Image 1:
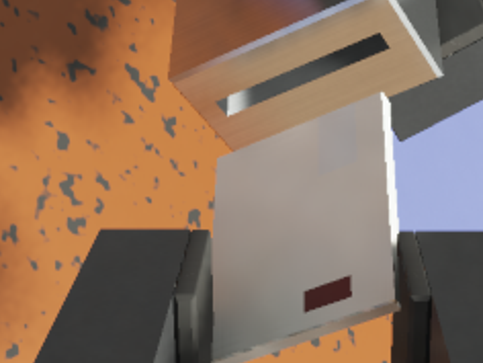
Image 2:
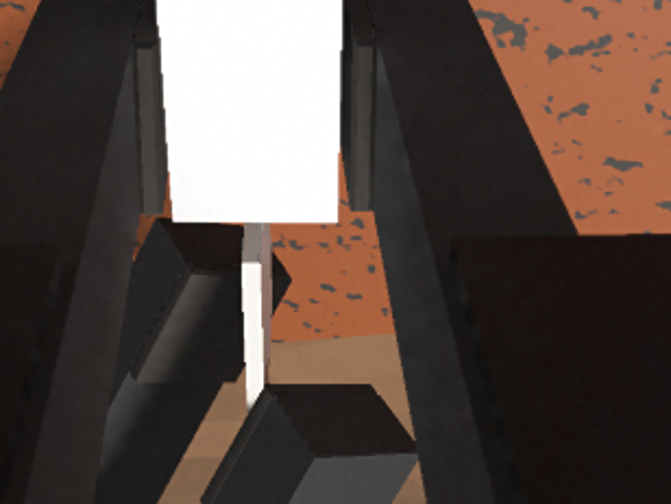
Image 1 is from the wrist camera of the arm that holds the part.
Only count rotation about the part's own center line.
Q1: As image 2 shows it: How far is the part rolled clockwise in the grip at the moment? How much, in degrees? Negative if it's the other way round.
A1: 30
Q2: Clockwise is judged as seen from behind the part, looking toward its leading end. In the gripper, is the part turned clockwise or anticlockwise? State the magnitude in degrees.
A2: anticlockwise, 30°
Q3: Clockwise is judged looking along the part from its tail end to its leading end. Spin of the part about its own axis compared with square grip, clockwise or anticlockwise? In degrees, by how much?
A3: anticlockwise, 30°
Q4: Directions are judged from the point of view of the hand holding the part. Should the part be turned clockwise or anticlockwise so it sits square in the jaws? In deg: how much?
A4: clockwise, 30°
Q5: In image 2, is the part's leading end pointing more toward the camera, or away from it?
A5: toward
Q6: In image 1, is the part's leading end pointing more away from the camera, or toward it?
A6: away
